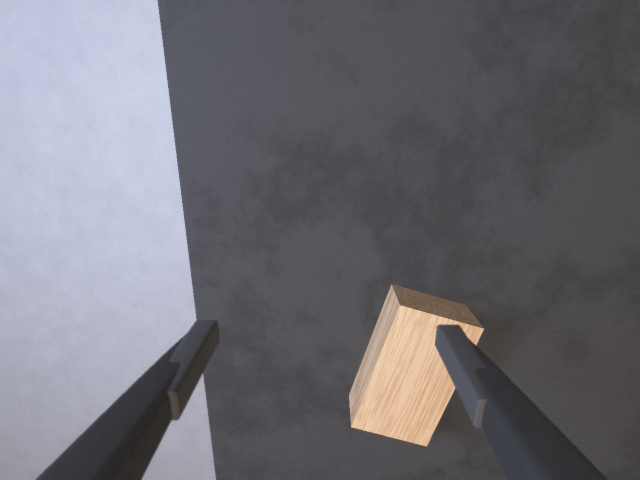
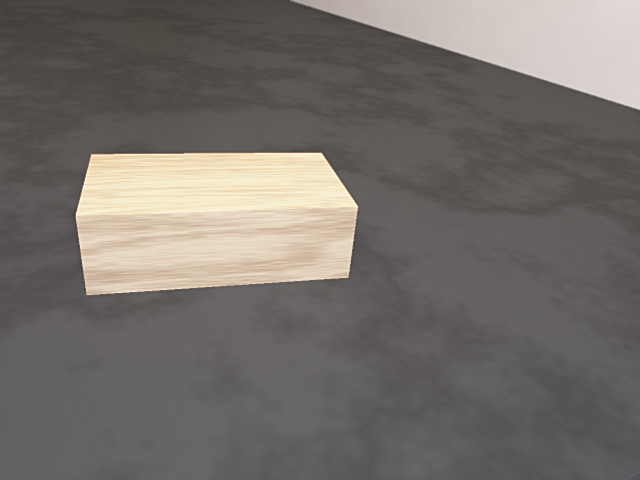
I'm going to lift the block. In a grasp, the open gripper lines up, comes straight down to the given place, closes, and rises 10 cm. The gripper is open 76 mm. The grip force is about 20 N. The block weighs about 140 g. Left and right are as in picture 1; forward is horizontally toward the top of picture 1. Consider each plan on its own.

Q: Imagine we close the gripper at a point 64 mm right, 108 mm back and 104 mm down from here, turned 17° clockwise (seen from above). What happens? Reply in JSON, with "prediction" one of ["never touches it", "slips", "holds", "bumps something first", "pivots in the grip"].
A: {"prediction": "never touches it"}

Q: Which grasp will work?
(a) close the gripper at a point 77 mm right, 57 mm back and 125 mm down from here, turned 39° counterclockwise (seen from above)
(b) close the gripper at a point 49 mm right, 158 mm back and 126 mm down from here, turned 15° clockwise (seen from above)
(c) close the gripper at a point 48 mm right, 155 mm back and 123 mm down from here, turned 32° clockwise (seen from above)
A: (b)

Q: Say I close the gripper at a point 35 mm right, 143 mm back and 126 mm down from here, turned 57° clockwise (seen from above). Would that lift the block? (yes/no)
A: no
